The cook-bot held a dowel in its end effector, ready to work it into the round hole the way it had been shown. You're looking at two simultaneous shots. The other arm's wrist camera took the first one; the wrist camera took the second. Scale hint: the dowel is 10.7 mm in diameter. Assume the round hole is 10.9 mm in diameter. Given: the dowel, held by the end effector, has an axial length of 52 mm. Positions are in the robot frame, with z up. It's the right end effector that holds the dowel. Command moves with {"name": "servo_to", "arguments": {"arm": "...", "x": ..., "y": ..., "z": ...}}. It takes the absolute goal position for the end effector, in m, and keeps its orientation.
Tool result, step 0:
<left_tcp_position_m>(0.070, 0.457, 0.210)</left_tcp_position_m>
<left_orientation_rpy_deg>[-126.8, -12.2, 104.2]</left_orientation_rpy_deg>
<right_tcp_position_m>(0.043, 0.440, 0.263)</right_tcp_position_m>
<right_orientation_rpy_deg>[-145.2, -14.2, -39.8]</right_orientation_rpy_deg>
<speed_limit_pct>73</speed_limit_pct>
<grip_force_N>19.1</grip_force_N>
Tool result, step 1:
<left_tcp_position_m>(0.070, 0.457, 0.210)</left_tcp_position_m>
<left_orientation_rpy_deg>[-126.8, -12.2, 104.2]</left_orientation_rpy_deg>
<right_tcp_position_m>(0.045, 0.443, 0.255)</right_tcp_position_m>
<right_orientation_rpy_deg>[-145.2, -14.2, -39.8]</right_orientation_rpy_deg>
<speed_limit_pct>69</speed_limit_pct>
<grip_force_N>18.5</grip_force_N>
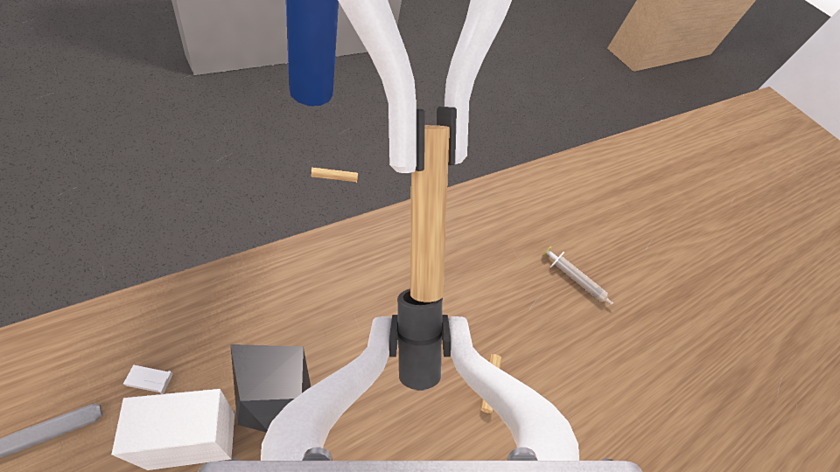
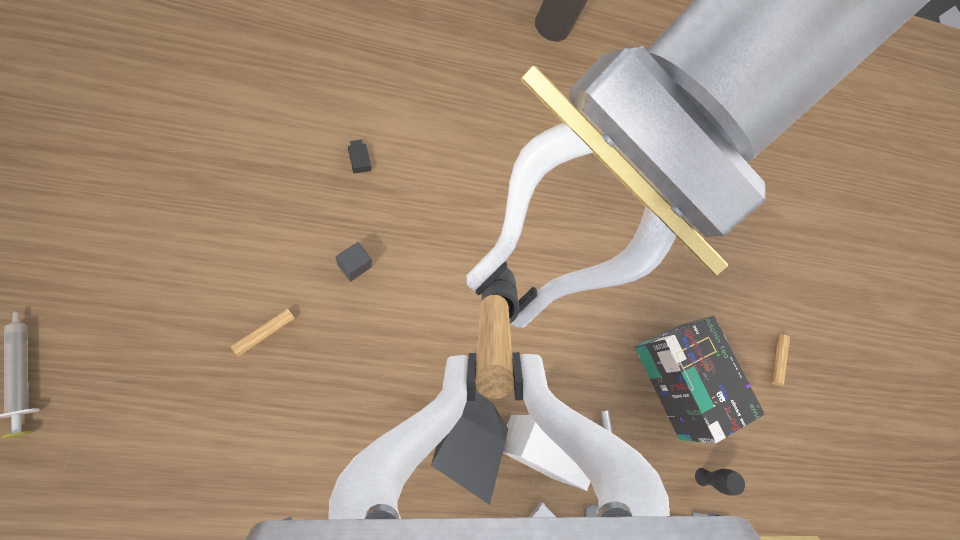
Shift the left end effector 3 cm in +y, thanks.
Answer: {"name": "servo_to", "arguments": {"arm": "left", "x": 0.070, "y": 0.487, "z": 0.210}}
